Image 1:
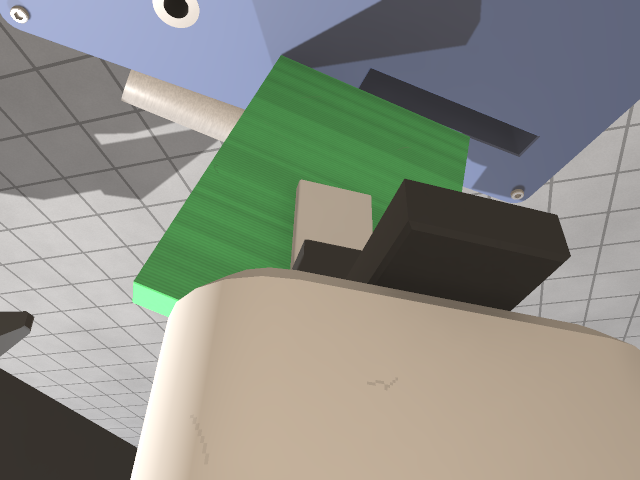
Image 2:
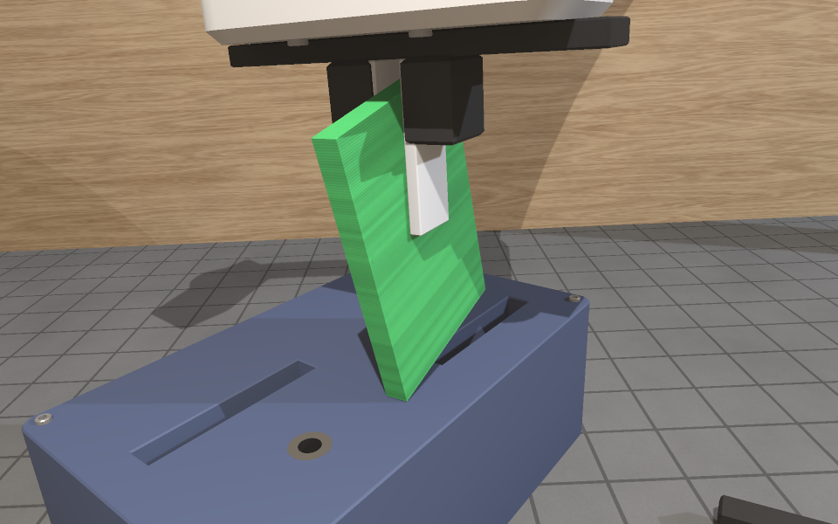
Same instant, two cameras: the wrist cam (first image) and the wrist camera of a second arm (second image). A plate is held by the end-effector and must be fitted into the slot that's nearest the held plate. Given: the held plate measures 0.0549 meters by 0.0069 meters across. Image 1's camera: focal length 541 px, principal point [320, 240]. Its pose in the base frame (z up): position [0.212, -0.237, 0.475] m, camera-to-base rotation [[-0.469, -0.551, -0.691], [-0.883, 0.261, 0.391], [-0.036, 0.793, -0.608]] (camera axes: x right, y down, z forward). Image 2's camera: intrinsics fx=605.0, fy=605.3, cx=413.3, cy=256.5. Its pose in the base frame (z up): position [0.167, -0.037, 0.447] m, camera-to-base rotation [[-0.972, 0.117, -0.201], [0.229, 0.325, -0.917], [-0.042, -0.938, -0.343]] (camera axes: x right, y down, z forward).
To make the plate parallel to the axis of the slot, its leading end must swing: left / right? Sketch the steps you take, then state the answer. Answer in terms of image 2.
Leading end at [440, 338]
50 mm back along its center line: [410, 198]
If it were straight, that would be at [435, 182]
The difference has a component of 23.5 px left
At about 3.57 px/mm, that's 23.5 / 3.57 = 6.6 mm
Its tail end leans asin(6.6 / 50) = 8° that way, so its leading end points right
=> left

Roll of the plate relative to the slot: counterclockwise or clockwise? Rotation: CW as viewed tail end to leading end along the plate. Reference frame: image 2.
counterclockwise

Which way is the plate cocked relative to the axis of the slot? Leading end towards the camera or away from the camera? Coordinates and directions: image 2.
away

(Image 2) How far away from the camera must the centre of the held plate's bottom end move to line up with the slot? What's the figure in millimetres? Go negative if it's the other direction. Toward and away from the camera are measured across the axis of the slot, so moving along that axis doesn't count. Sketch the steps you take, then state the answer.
Image 2: leading end at [440, 338], slot at [478, 326]
Image 1: leading end at [371, 105], slot at [450, 115]
Let g be the gap along the axis, d the offset away from image 2's camera, and s the offset to the right in image 2
s ≈ -12.7 mm
In image 2 it looks -3.7 mm out along the axis: 0.89 g + 0.45 d + 0.01 s = -3.7
In image 1 it looks -19.8 mm across the axis (right is positive): 0.99 d - 0.12 s = -19.8
Solving: g = 6.9 mm, d = -21.5 mm
=> 21.5

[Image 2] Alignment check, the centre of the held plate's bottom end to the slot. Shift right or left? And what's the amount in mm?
right, 12.7 mm
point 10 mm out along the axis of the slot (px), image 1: [454, 138]
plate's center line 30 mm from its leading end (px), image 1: [345, 175]
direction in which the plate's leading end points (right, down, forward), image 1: [0.27, -0.71, 0.65]
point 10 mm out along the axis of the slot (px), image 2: [478, 300]
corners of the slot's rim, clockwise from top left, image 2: [420, 356], [508, 296], [528, 301], [441, 364]
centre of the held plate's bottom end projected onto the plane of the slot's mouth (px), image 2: [441, 357]
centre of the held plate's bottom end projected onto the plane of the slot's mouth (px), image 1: [371, 89]
